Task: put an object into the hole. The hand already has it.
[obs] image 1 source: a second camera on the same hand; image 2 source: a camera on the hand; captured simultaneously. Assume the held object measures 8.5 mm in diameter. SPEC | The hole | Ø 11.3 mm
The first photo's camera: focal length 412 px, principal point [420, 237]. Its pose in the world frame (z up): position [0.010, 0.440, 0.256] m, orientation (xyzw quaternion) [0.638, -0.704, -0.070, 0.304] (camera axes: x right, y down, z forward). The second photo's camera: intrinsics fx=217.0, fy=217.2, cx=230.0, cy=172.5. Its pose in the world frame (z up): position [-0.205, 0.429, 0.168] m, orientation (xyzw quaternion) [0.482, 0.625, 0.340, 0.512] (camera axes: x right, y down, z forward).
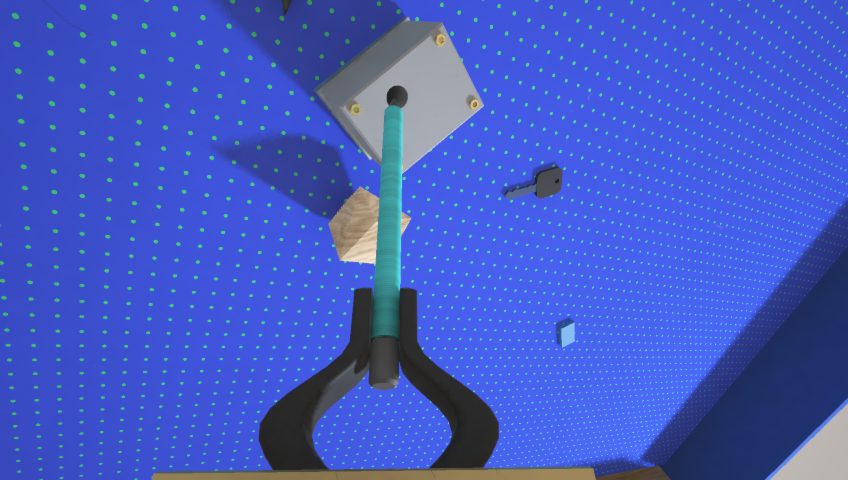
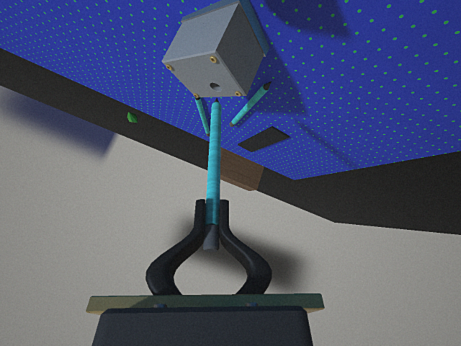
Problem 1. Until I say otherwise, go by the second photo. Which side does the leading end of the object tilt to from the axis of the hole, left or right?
left
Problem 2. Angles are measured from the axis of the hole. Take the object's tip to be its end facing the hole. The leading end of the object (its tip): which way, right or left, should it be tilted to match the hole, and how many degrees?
Right, 12°
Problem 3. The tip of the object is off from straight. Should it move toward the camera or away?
toward
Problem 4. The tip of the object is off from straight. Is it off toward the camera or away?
away
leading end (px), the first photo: [394, 97]
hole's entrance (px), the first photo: [397, 97]
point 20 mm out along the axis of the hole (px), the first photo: [412, 104]
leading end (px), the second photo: [216, 98]
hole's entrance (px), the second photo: [215, 87]
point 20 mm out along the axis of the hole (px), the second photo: [206, 106]
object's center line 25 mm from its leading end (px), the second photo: [216, 116]
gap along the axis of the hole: 8.8 mm
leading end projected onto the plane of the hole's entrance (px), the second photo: [220, 90]
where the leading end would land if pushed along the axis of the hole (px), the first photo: [388, 94]
